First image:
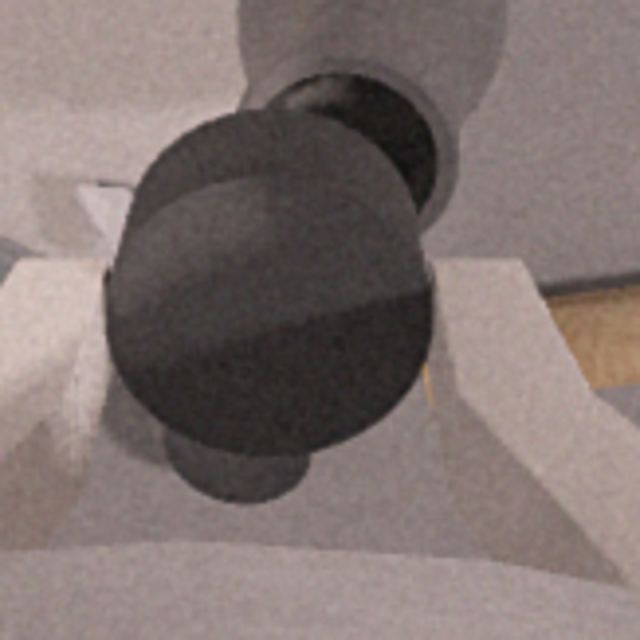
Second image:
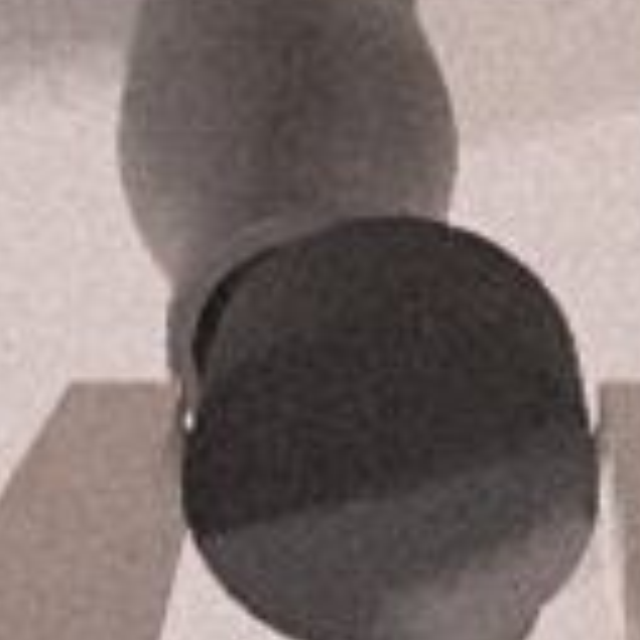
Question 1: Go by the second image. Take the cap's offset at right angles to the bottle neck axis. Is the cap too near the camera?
Yes

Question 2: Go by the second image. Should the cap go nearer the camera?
No

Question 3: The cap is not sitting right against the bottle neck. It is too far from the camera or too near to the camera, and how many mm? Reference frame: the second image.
Too near to the camera, by 2.4 mm.

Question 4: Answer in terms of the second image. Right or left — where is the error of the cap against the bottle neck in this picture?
Right

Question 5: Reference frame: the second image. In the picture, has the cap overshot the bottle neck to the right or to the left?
It has overshot to the right.

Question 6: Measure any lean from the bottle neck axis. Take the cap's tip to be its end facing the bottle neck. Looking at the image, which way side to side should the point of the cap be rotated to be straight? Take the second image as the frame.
Left

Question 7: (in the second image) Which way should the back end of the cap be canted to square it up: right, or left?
It should be canted right.
